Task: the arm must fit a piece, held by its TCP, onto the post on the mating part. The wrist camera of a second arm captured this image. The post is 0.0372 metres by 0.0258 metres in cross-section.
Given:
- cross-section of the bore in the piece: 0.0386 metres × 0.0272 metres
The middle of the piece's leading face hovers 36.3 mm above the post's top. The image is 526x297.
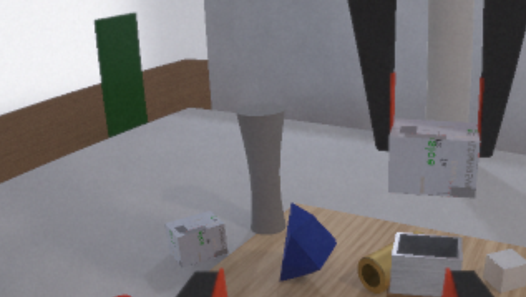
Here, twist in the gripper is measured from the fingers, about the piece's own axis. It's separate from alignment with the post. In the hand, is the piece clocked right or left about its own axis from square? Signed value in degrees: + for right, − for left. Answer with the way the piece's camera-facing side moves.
0.0
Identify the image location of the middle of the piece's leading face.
(432, 183)
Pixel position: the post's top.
(428, 245)
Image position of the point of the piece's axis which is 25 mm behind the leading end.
(434, 136)
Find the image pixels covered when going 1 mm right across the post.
1.8
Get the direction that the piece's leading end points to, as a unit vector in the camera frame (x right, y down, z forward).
[0.02, 0.91, 0.41]
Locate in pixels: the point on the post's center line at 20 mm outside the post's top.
(430, 212)
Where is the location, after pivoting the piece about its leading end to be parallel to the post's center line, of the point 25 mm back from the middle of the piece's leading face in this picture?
(434, 136)
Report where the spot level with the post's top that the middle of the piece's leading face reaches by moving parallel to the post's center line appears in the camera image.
(428, 245)
